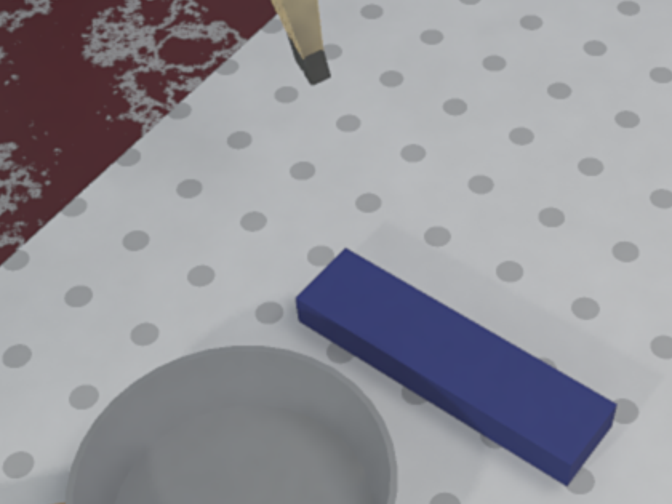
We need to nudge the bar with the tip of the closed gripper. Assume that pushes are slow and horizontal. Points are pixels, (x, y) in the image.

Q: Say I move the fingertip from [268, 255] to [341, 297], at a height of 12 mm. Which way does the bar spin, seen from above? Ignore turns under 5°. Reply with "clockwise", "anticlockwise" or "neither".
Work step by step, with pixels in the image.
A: In the image, it goes mostly right.
The center of mass is at [450, 360].
The push's line passes through the center of mass.
Pushing right, through the center of mass, slides it with almost no turn.
Answer: neither
